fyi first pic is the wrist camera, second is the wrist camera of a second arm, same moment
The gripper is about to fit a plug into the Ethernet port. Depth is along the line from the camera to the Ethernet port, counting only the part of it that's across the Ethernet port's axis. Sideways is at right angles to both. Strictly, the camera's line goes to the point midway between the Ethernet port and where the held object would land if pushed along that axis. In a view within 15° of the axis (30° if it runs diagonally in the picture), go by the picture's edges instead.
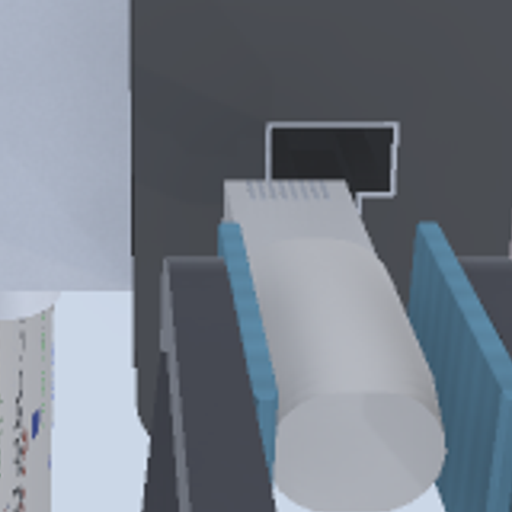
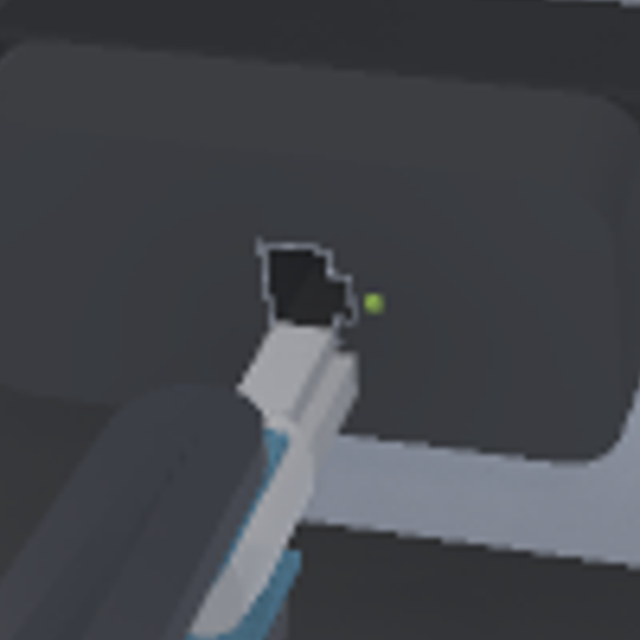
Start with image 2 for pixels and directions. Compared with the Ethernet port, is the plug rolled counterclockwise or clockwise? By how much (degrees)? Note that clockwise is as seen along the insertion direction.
clockwise, 1°
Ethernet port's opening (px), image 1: (330, 159)
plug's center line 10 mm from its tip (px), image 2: (277, 425)
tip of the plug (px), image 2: (308, 367)
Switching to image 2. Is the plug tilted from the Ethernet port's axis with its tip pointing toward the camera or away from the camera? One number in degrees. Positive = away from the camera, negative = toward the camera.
+3
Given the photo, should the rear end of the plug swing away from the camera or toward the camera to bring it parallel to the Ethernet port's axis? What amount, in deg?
away, 3°
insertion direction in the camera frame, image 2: [0.22, -0.46, 0.86]
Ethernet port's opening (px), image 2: (300, 293)
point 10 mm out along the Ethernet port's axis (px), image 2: (267, 350)
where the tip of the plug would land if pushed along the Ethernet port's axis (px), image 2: (327, 334)
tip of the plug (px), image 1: (282, 209)
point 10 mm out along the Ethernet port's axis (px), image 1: (347, 205)
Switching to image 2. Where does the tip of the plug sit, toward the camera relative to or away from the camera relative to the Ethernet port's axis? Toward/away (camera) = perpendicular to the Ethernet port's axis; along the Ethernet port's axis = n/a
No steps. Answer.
away
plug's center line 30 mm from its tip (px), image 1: (343, 410)
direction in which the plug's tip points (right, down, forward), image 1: [0.00, -0.33, 0.95]
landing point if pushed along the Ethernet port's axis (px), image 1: (276, 182)
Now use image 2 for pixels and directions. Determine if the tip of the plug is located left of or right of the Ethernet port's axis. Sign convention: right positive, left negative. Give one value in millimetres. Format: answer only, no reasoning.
+4.9
